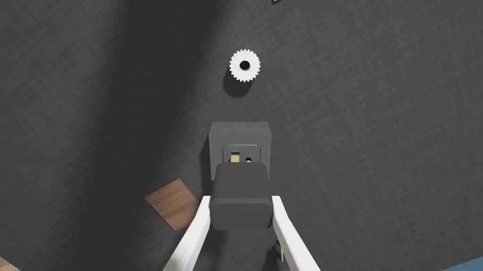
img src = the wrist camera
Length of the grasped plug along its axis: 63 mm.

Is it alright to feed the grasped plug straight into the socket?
Yes. It's lined up and straight, so slide it straight in.
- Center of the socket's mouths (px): (241, 160)
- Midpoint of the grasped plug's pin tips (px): (241, 162)
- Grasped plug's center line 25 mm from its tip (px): (241, 179)
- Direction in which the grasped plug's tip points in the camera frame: [0.00, -0.39, 0.92]
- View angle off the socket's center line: 29°
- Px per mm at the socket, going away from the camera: 1.0
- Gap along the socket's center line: 4.4 mm
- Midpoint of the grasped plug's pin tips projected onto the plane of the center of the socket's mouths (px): (241, 160)
